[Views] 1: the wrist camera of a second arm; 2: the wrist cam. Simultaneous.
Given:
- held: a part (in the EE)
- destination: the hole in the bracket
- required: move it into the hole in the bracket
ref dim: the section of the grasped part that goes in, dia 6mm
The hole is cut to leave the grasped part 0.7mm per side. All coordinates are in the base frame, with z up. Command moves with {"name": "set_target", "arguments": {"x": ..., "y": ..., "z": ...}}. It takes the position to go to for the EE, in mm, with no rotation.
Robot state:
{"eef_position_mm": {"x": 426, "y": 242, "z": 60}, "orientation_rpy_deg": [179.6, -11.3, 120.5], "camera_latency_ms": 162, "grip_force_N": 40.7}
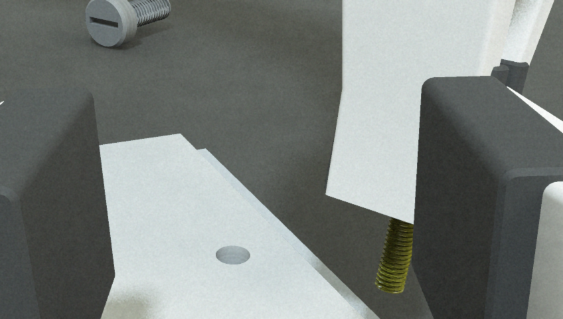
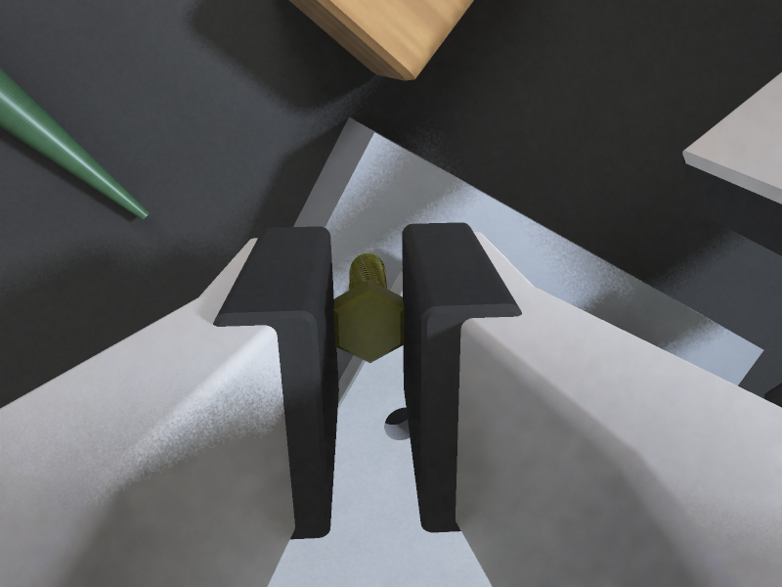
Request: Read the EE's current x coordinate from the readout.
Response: 426
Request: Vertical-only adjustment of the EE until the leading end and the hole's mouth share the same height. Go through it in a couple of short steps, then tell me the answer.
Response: Now at {"x": 426, "y": 242, "z": 60}
Move by {"x": 0, "y": 0, "z": -2}
x: 426 + 0 = 426
y: 242 + 0 = 242
z: 60 - 2 = 58
So: {"name": "set_target", "arguments": {"x": 426, "y": 242, "z": 58}}
